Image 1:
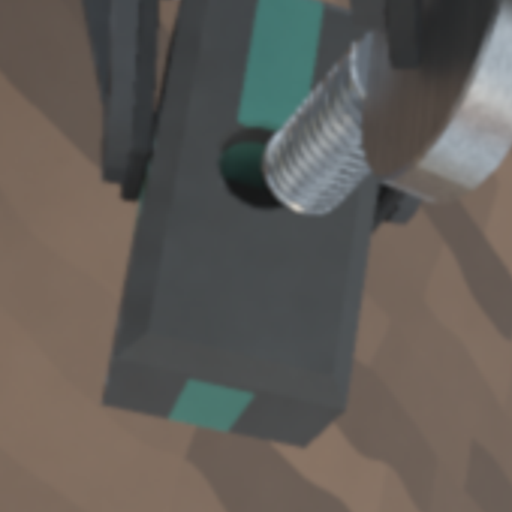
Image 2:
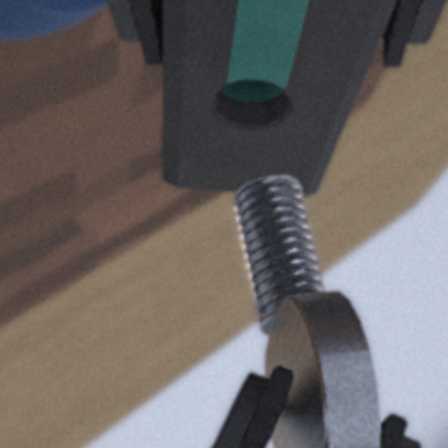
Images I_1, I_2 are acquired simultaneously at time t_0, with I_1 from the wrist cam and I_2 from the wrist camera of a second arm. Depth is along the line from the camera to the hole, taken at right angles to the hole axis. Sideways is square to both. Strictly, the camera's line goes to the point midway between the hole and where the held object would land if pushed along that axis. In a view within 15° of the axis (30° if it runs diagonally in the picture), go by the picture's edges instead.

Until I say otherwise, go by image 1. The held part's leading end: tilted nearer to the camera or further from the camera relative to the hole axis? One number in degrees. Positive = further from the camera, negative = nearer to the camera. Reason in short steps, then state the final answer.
If it were straight, the held part would be seen about 30° from end-on
It's seen about 38° from end-on
Its rear end leans 38 - 30 = 8° further from the camera, so its leading end points nearer to the camera
Answer: -8

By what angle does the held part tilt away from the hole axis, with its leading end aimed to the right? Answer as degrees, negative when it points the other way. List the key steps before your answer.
Leading end at (302, 174)
20 mm back along its center line: (420, 50)
If it were straight, that would be at (369, 50)
The difference has a component of 46.5 px to the right
At about 13.99 px/mm, that's 46.5 / 13.99 = 3.3 mm
Its rear end leans asin(3.3 / 20) = 9° that way, so its leading end points to the left
Answer: -9

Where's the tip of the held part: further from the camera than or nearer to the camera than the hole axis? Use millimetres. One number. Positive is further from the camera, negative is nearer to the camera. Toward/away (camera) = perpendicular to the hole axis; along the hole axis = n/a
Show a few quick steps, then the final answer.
Image 1: leading end at (302, 174), hole at (263, 165)
Image 2: leading end at (266, 192), hole at (251, 106)
Let g be the gap along the axis, d the offset away from image 1's camera, and s the offset to the right in image 1
s ≈ 3.5 mm
In image 1 it looks 0.9 mm out along the axis: 0.49 g + 0.87 d - 0.03 s = 0.9
In image 2 it looks 9.2 mm out along the axis: 0.81 g - 0.55 d + 0.22 s = 9.2
Solving: g = 8.1 mm, d = -3.4 mm
Answer: -3.4
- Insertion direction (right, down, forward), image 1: [-0.31, 0.15, 0.94]
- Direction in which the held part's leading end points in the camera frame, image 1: [-0.50, 0.19, 0.85]
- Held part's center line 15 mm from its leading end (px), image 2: (292, 311)
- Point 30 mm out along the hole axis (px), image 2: (243, 365)
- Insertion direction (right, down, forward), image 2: [0.04, -0.95, 0.30]
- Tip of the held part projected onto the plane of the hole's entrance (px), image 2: (267, 130)
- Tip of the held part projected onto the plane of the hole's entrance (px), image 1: (281, 212)

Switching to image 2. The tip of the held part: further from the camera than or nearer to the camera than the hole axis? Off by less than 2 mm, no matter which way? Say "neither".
Further

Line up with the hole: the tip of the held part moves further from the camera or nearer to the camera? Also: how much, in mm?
4.4 mm nearer
